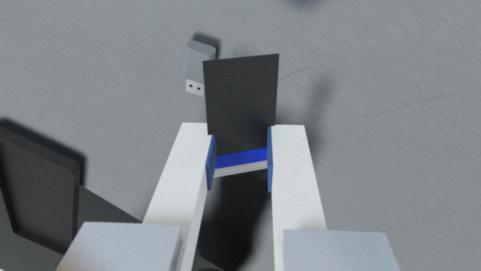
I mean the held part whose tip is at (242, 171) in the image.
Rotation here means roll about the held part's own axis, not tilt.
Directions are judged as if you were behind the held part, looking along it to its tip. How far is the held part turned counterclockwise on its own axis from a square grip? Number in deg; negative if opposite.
18

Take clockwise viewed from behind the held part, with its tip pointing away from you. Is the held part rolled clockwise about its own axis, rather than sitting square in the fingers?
no
